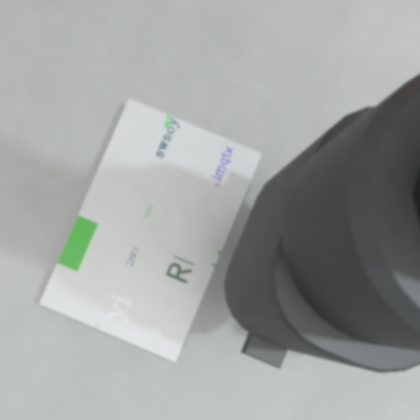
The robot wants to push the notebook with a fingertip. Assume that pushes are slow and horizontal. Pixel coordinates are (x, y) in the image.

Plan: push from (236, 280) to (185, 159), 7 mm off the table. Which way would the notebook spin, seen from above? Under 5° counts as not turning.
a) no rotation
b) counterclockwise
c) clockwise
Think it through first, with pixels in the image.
In the image, it goes mostly up.
The center of mass is at (151, 229).
The push's line passes right of the center of mass.
Pushing up, right of the center of mass, turns it counterclockwise.
Answer: b
